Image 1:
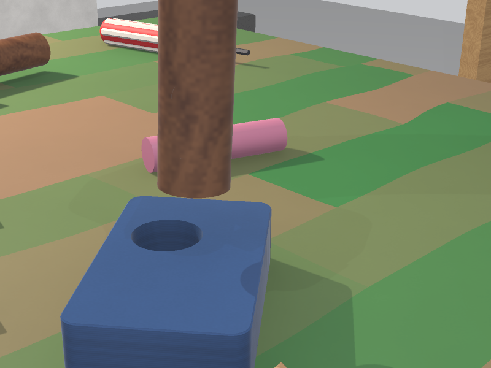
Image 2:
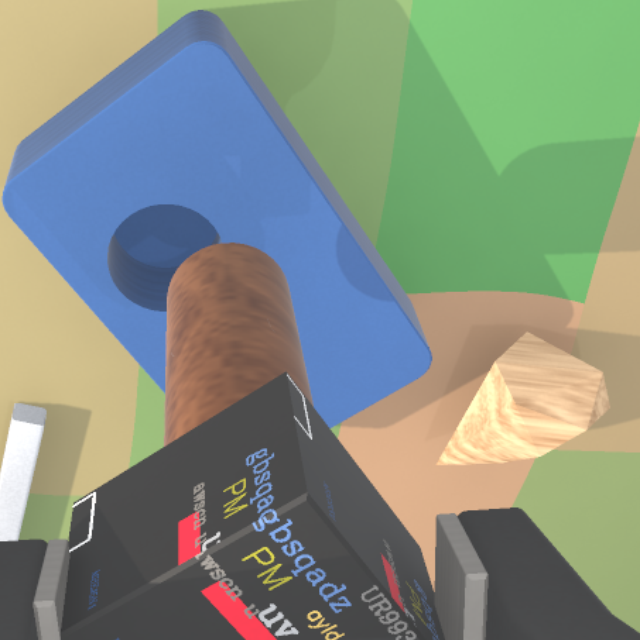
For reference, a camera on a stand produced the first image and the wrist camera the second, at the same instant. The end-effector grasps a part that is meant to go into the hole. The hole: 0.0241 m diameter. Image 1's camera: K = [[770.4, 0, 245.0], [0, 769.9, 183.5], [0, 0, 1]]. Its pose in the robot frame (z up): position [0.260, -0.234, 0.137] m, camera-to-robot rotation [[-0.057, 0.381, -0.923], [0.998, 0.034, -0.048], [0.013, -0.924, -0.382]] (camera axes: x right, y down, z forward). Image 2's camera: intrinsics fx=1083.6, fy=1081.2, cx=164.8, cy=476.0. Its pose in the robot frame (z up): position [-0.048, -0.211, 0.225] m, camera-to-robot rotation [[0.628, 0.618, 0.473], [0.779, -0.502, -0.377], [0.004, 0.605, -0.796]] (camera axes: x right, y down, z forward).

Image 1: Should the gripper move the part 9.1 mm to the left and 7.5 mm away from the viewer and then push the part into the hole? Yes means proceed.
No. Swing the part's tail end 2° to the left and 3° toward the viewer, pivoting on its leading end. Then make that move, and push it straight in.
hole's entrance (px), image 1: (167,234)
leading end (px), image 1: (194,185)
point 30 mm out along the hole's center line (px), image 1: (164,150)
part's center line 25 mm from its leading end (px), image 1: (195,108)
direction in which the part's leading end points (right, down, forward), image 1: [-0.04, 0.94, 0.33]
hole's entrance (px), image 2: (166,259)
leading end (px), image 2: (228,300)
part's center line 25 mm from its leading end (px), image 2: (234,362)
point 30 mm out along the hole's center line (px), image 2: (166,332)
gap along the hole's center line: 20.8 mm
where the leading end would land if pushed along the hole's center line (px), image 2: (223,252)
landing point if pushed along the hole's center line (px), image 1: (194,244)

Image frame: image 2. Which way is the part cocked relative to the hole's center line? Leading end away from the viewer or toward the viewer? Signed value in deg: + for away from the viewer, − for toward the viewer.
+4

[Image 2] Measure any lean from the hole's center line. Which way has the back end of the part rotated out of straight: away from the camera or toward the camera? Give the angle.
Toward the camera, 4°
